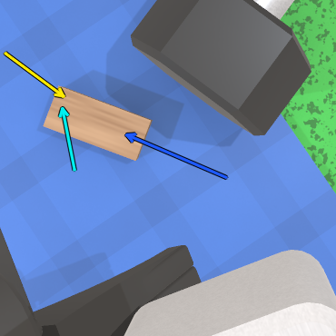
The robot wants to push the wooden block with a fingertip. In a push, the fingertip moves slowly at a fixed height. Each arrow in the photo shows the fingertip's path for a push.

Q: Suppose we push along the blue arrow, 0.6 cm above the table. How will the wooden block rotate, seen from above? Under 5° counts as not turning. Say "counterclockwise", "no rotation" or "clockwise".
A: no rotation
